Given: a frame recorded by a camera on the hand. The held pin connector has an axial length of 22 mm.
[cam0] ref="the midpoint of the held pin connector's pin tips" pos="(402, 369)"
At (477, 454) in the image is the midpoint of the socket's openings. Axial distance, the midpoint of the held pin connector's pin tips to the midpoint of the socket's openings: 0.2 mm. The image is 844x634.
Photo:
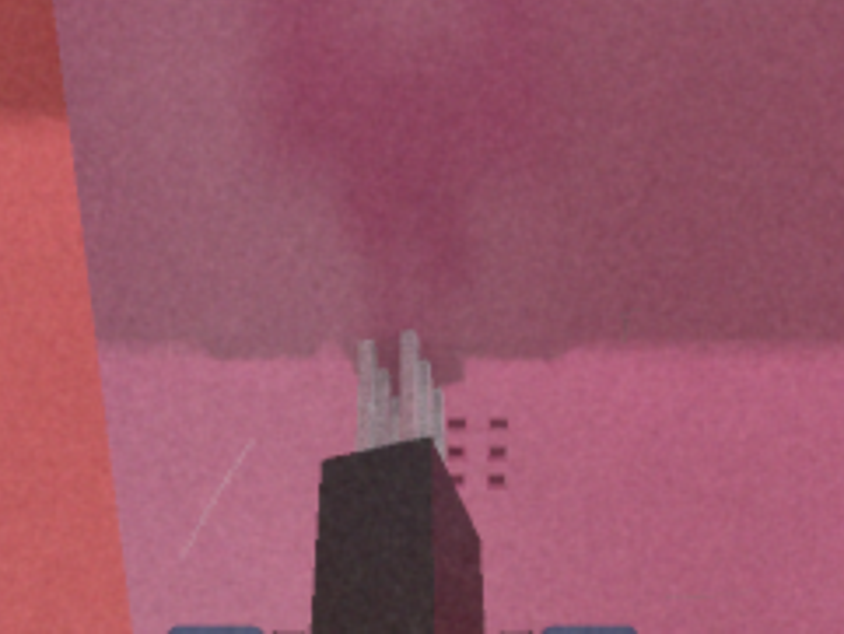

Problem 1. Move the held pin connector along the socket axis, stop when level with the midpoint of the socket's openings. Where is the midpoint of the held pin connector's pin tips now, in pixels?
(402, 366)
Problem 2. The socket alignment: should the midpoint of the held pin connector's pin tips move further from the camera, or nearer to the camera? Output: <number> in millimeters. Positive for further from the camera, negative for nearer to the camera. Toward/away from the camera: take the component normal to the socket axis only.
8
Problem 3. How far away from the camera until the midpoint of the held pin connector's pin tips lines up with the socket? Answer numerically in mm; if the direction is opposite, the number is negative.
8
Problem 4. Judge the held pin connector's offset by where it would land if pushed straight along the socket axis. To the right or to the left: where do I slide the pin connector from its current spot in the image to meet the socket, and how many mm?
To the right, 4 mm
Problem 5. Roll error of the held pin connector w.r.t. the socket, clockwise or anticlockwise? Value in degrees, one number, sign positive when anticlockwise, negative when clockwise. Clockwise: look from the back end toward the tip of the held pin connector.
19
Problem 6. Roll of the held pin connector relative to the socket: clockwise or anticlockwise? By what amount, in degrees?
anticlockwise, 19 deg
